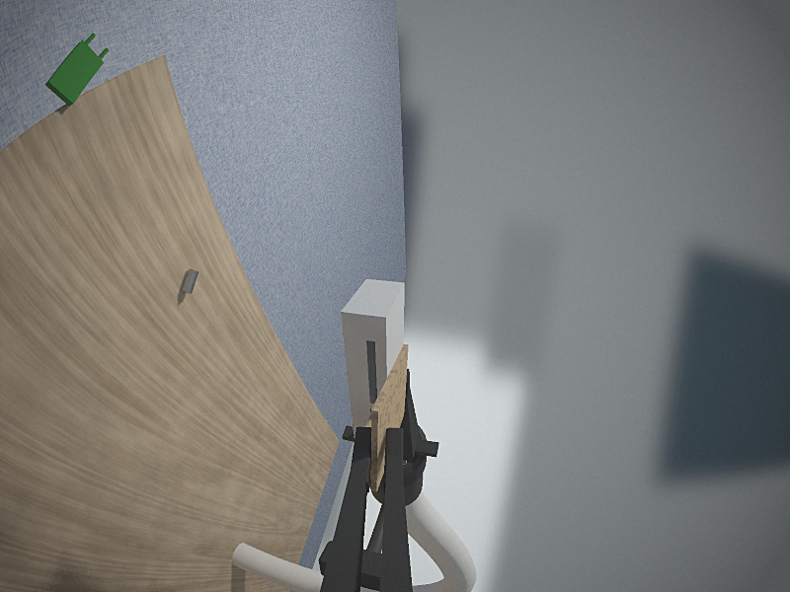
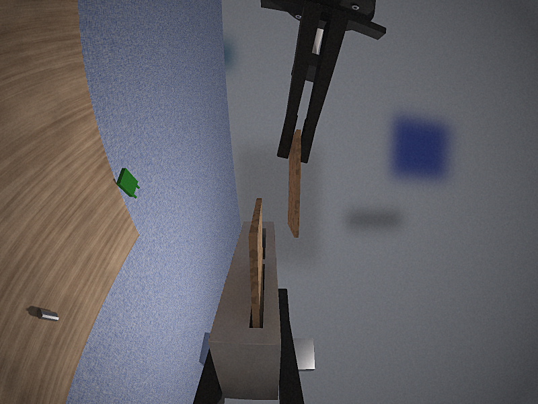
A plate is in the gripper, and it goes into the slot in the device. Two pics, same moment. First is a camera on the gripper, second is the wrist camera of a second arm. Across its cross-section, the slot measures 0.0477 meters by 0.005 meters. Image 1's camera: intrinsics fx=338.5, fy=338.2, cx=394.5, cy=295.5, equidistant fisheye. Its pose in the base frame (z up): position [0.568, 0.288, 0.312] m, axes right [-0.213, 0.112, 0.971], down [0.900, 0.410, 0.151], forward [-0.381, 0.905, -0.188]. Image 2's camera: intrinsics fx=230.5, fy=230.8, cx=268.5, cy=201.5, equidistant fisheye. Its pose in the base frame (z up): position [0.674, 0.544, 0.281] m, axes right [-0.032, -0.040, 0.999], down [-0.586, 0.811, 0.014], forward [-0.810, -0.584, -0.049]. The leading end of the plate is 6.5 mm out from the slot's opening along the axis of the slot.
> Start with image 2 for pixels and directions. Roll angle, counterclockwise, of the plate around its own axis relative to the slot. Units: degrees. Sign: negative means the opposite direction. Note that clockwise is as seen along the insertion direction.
0.0

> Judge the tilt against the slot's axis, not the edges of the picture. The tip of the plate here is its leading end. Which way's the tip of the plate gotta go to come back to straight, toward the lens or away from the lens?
Away

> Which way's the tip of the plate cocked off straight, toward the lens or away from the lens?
Toward

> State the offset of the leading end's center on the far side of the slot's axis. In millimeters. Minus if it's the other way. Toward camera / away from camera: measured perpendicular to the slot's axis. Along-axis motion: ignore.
5.2

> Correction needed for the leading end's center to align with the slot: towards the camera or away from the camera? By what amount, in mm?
Towards, 5.2 mm

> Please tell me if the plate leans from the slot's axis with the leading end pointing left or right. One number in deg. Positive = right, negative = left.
-0.6

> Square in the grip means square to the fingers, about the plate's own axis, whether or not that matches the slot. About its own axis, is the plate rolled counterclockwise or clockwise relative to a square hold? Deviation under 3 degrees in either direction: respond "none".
none
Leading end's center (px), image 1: (403, 381)
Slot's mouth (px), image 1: (372, 374)
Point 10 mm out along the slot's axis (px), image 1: (367, 385)
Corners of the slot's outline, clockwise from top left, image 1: (366, 340), (375, 341), (377, 404), (370, 403)
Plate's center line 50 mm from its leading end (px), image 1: (380, 439)
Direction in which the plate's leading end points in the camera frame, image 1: [0.22, -0.27, 0.94]
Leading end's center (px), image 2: (292, 229)
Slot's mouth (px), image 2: (261, 241)
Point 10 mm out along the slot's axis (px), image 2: (261, 227)
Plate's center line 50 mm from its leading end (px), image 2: (294, 153)
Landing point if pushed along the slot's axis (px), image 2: (292, 238)
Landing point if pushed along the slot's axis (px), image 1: (406, 374)

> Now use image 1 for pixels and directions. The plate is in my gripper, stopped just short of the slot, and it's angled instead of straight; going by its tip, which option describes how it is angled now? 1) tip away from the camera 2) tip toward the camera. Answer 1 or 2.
1

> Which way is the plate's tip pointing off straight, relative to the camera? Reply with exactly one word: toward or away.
away
